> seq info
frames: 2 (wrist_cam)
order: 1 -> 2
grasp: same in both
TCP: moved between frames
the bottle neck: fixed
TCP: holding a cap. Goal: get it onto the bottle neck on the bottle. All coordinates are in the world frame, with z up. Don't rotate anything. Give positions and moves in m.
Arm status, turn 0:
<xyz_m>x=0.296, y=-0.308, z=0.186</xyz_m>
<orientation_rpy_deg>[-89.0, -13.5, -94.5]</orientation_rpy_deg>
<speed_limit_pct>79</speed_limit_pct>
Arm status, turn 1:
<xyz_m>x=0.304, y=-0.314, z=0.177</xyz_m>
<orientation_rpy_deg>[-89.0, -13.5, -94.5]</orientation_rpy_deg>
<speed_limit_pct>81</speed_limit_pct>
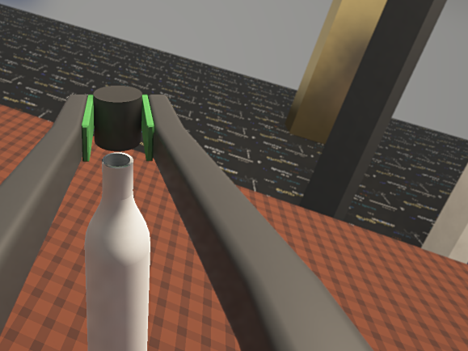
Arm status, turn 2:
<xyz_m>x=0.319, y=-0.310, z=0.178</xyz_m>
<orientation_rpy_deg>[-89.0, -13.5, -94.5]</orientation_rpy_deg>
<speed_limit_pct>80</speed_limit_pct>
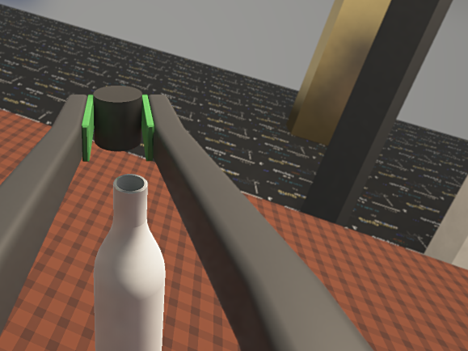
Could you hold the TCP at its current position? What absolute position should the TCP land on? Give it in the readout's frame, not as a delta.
x=0.319, y=-0.310, z=0.178
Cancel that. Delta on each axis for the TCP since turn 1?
x=0.015, y=0.004, z=0.001
